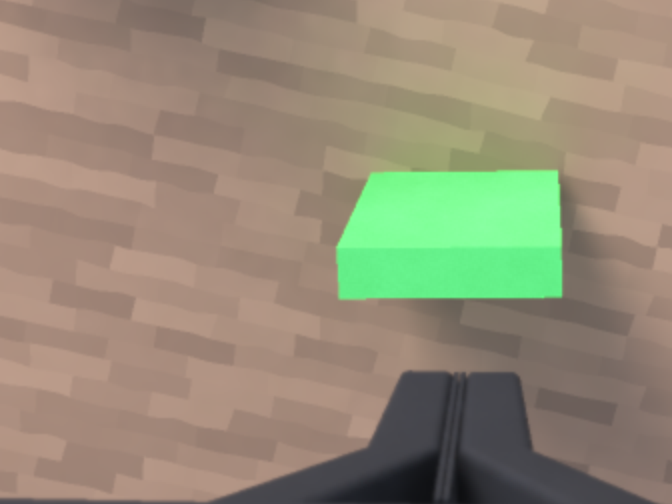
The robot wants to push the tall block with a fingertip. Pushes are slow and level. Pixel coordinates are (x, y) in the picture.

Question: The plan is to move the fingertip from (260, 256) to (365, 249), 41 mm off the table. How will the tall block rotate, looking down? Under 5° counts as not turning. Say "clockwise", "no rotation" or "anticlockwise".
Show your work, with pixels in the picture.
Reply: In the picture, it goes mostly right.
The center of mass is at (458, 229). Projected to the push's height, it's at (455, 242).
The push's line passes through the center of mass.
Pushing right, through the center of mass, slides it with almost no turn.
Answer: no rotation
